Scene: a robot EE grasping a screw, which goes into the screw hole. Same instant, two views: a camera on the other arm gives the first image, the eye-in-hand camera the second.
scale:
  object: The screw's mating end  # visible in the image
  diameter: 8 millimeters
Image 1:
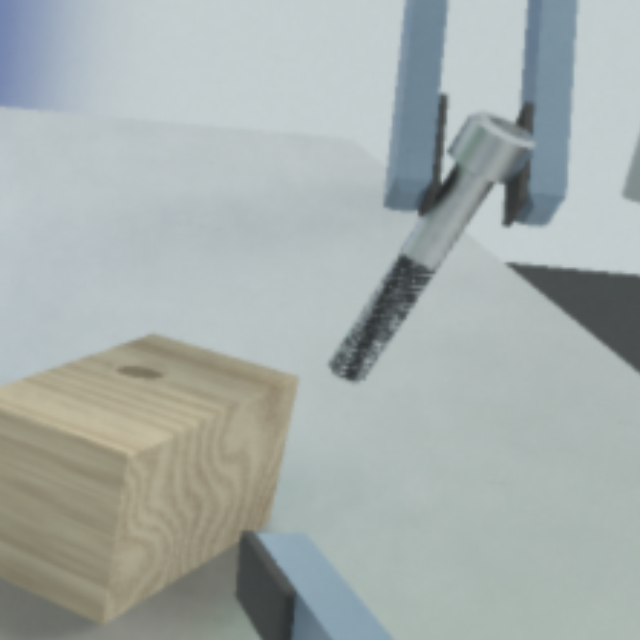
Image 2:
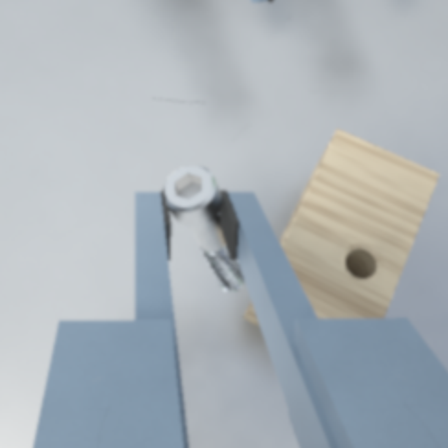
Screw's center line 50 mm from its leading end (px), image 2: [190, 191]
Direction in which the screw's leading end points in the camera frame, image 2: [0.30, 0.52, 0.80]
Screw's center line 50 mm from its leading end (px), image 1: [497, 138]
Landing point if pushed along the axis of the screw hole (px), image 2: [231, 282]
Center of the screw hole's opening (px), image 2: [362, 262]
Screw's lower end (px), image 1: [345, 373]
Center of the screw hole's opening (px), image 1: [140, 368]
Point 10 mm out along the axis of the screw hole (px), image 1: [147, 318]

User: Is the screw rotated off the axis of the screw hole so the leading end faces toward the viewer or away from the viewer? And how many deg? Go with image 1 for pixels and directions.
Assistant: Away, 7°
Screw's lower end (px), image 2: [232, 279]
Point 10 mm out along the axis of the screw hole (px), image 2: [373, 251]
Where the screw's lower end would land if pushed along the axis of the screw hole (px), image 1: [342, 386]

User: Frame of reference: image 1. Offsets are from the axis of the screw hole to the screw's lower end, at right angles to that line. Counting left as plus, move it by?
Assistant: 38.8 mm

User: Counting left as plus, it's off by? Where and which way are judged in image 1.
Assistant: -38.8 mm
